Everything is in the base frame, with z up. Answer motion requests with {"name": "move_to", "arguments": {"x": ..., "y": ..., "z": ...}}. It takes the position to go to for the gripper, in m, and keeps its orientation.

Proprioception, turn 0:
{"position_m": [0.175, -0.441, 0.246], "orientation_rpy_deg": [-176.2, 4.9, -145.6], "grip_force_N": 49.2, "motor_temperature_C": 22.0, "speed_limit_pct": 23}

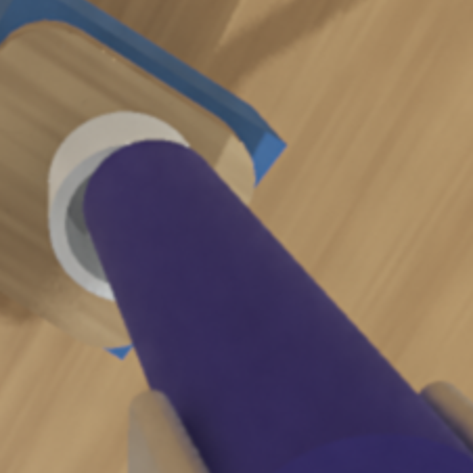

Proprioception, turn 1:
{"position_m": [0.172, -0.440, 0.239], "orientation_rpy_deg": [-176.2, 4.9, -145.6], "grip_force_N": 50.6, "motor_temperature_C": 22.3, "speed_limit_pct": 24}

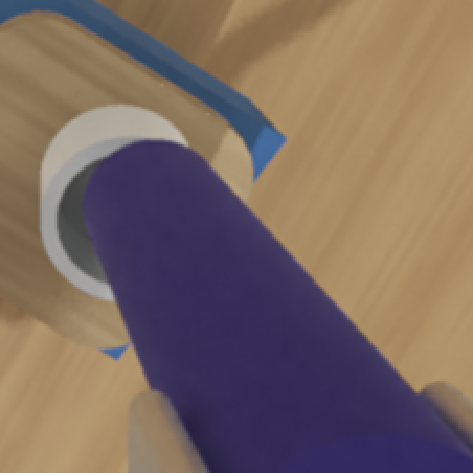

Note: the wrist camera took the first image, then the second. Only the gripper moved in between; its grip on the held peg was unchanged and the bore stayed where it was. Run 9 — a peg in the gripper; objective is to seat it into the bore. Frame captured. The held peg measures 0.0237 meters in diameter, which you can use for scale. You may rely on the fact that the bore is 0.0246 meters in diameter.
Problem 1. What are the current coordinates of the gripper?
[0.172, -0.440, 0.239]
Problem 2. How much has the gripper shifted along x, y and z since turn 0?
[-0.003, 0.001, -0.007]
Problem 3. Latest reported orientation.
[-176.2, 4.9, -145.6]
